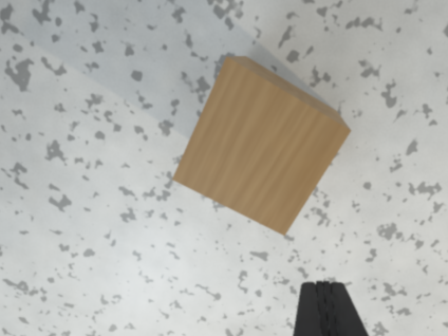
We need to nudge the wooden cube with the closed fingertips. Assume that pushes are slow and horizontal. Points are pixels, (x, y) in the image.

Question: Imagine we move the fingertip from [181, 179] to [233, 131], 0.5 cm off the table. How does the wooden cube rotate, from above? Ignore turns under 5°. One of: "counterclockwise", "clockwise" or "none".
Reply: clockwise
